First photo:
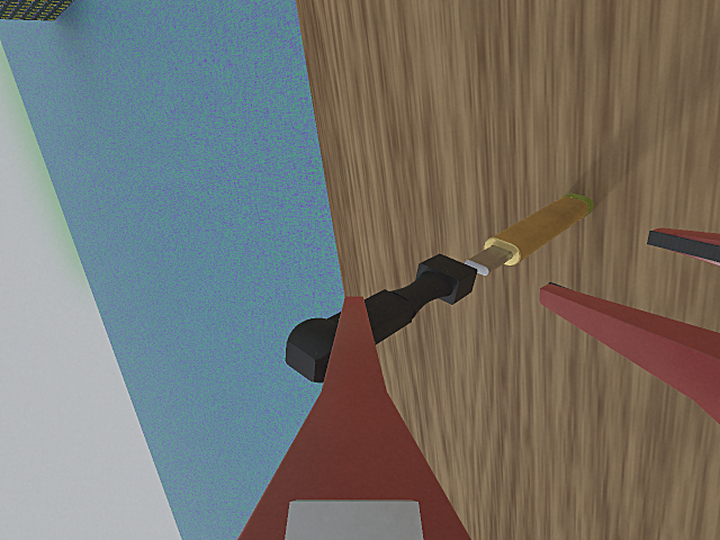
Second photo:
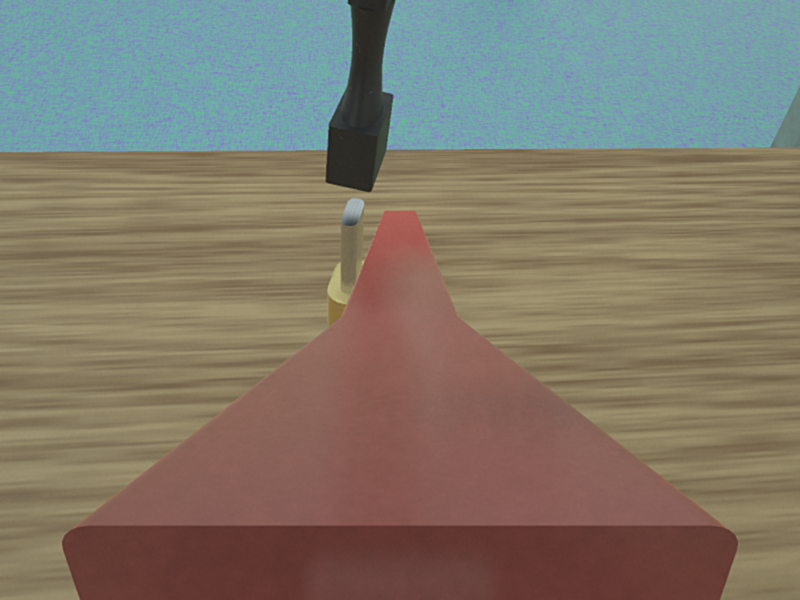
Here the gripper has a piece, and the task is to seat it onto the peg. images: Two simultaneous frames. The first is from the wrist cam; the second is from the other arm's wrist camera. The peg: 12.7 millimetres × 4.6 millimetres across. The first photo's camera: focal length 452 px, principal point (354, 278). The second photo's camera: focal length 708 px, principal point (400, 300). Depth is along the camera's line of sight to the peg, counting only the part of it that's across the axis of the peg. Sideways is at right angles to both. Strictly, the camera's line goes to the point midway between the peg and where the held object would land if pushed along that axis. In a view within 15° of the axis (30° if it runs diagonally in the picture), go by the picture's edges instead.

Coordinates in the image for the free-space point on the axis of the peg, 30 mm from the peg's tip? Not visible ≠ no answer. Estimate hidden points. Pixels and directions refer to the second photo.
(354, 111)

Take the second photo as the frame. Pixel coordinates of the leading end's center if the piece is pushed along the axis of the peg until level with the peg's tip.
(355, 202)

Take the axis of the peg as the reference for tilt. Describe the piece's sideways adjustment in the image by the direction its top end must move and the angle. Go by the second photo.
Left, 3.4°

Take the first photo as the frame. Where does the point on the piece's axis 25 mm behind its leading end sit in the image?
(426, 289)

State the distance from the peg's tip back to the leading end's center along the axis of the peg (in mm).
11.9

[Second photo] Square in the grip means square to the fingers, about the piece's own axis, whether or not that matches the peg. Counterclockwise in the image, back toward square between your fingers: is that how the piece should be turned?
Yes

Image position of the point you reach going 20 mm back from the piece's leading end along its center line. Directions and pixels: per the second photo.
(363, 98)

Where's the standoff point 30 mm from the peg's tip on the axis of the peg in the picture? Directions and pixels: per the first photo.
(440, 290)

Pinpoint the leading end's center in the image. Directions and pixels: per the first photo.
(455, 272)

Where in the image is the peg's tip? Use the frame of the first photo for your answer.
(476, 267)

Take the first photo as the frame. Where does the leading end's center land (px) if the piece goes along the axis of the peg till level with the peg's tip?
(468, 264)

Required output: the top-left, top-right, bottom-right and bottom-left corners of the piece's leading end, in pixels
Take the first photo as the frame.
(439, 252), (478, 269), (471, 293), (433, 276)

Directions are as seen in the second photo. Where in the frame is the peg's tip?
(352, 211)

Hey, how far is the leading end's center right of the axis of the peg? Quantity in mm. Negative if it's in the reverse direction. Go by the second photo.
+0.8

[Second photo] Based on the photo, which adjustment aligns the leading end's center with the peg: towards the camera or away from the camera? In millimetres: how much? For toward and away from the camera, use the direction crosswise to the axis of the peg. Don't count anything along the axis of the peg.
4.1 mm towards

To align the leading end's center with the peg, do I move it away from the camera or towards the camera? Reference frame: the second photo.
towards

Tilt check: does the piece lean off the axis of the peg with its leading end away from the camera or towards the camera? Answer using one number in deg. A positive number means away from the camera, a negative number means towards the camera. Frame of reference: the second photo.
+3.0

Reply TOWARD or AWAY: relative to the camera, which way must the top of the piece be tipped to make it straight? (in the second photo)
AWAY

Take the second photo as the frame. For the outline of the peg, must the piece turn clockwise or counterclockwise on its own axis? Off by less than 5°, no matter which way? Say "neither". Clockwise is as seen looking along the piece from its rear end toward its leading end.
neither

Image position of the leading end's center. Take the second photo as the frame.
(356, 166)
